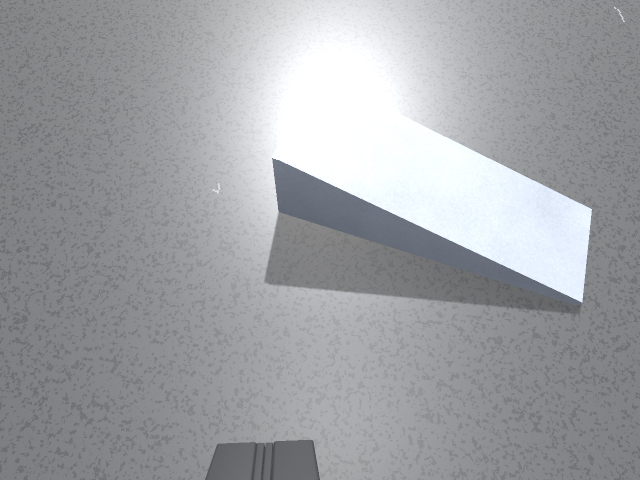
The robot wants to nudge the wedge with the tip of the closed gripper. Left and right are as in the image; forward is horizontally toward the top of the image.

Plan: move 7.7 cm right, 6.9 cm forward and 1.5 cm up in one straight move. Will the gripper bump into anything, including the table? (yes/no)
no
